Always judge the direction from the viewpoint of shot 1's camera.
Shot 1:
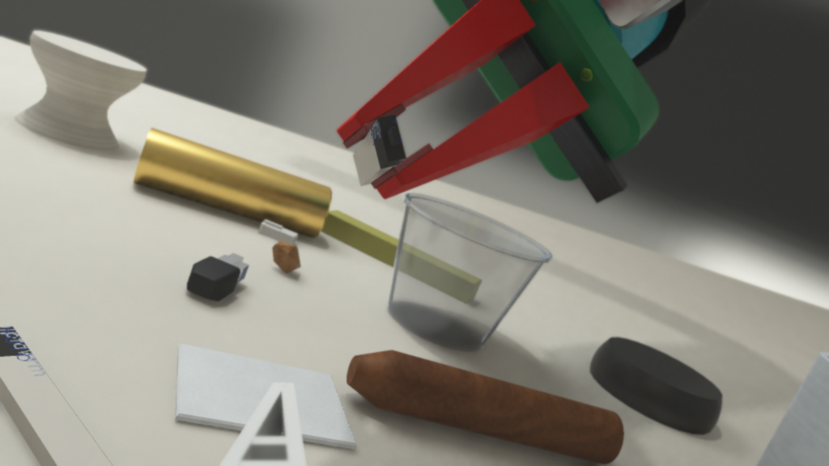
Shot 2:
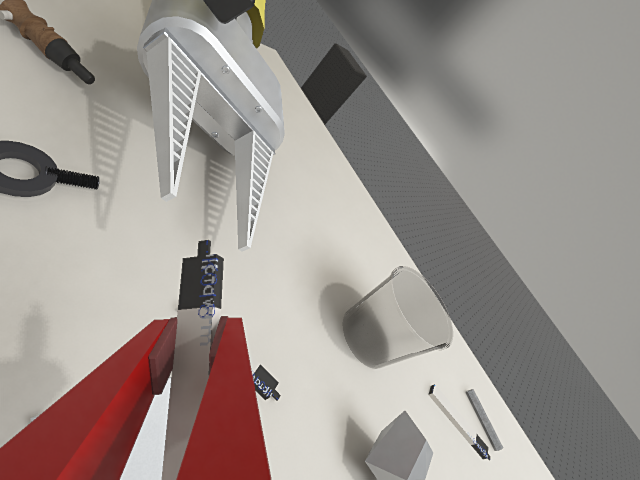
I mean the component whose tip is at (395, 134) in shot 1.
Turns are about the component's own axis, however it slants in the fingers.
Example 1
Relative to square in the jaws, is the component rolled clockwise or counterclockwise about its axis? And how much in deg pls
Clockwise, 21 degrees
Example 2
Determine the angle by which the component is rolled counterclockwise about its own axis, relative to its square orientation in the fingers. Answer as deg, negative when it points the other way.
-21
